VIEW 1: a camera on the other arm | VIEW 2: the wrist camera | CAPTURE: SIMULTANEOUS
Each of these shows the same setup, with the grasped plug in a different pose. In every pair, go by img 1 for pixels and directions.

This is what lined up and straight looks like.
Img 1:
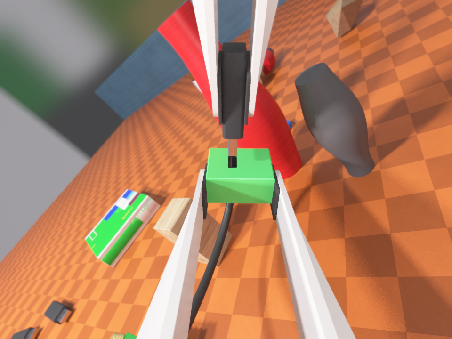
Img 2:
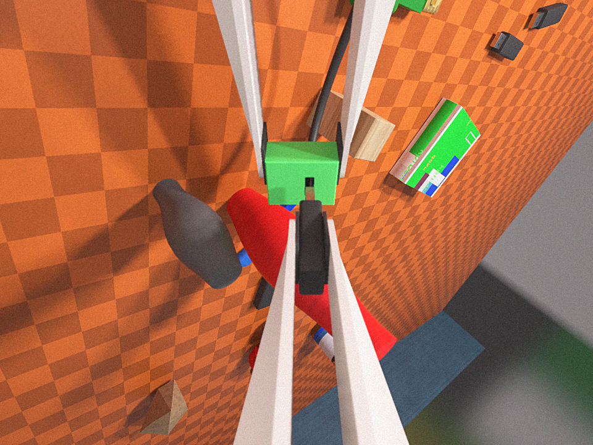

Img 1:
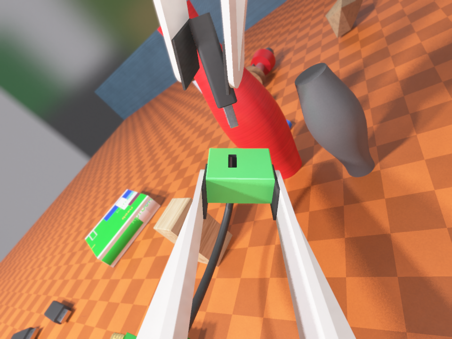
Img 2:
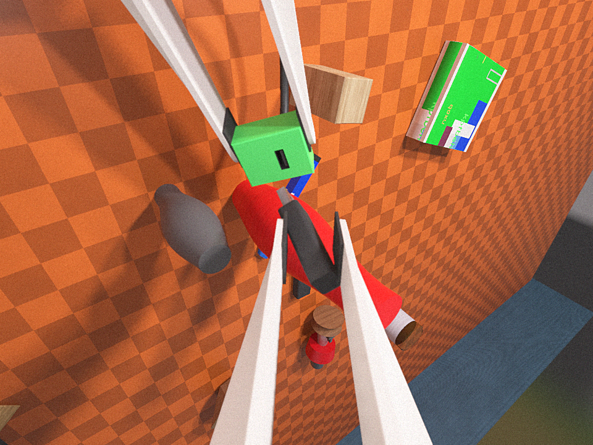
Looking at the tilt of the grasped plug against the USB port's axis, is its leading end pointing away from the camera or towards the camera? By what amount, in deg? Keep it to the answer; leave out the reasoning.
towards, 12 degrees
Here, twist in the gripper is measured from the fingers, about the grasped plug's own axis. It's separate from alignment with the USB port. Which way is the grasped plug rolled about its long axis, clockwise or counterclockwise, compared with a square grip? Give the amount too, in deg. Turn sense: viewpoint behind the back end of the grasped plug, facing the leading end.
counterclockwise, 25 degrees
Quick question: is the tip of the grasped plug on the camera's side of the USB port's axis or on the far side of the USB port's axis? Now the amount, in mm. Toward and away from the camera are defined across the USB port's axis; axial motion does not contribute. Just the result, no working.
far side, 8 mm
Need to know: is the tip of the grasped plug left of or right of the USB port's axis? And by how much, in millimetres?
0 mm
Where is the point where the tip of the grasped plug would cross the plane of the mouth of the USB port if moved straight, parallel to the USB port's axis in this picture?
[232, 153]
